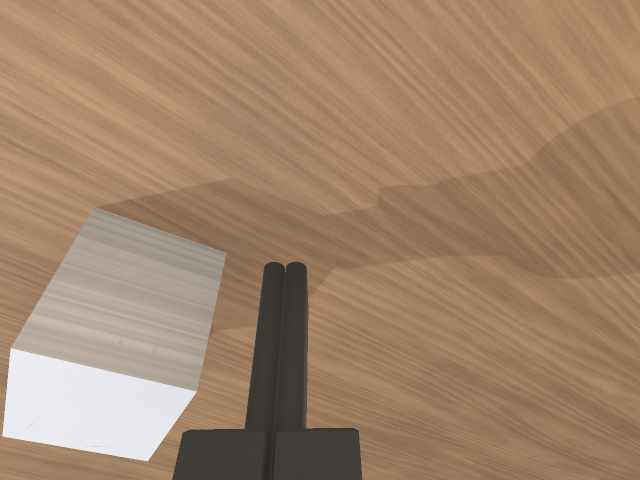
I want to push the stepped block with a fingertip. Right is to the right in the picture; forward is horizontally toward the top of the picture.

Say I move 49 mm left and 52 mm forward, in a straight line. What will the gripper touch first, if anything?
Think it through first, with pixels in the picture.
Path of the gripper's tip: (287, 285) to (49, 127)
Height above the table: 15 mm to 15 mm
Nothing is in the way.
Answer: Nothing
